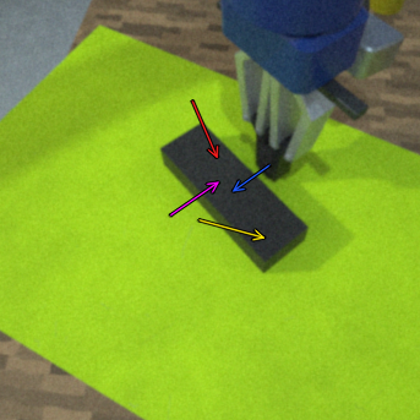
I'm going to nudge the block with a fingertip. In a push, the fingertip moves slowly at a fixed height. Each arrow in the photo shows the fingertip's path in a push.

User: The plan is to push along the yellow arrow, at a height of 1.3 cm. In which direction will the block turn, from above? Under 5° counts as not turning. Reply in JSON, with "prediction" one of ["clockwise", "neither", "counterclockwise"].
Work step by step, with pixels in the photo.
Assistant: The push goes from [199, 220] to [263, 237].
In the photo, it goes mostly right.
The center of mass is at [230, 193].
The push's line passes below the center of mass.
Pushing right, below the center of mass, turns it counterclockwise.
Answer: {"prediction": "counterclockwise"}
